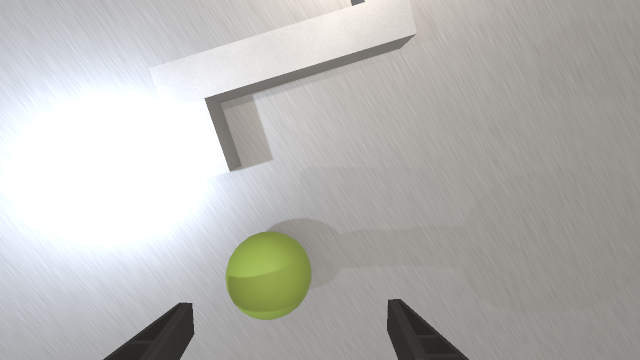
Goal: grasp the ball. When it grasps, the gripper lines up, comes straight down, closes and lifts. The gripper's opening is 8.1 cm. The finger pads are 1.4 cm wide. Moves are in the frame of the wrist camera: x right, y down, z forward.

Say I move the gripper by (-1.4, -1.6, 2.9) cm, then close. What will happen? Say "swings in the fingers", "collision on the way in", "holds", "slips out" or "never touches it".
holds

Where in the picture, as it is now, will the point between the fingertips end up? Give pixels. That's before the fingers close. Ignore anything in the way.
(268, 260)
